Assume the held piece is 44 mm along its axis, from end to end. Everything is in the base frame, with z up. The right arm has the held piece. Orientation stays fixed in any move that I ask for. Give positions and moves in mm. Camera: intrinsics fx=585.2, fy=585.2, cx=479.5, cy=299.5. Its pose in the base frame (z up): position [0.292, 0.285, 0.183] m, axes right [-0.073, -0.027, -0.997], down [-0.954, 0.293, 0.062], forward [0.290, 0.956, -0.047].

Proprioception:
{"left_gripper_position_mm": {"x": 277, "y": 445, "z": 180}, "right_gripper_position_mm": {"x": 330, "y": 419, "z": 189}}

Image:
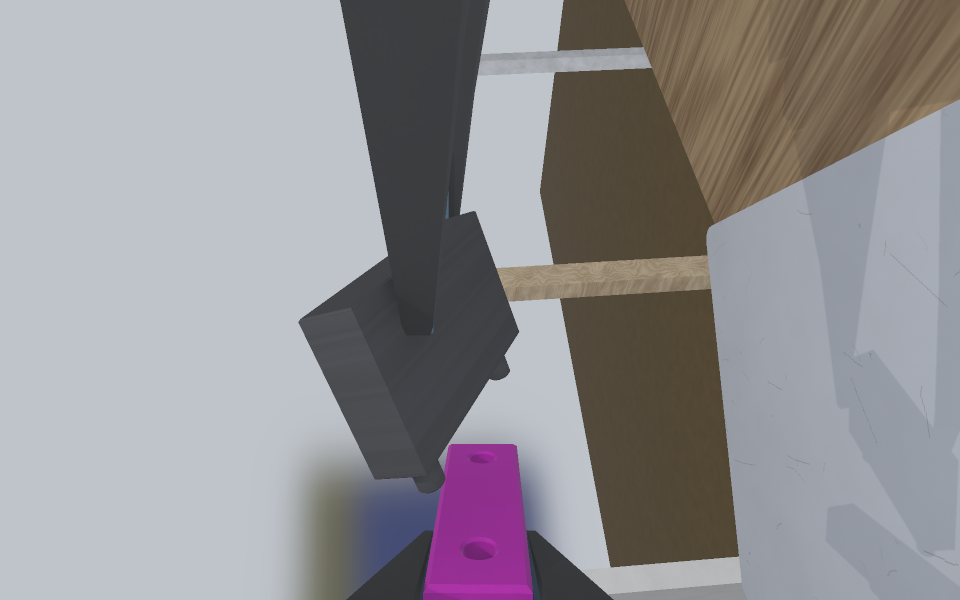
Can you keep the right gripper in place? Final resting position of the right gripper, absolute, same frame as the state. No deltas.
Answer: {"x": 330, "y": 419, "z": 189}
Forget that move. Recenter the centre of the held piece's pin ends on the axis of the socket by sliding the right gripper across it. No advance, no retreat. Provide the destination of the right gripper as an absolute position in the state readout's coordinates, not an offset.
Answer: {"x": 329, "y": 418, "z": 187}
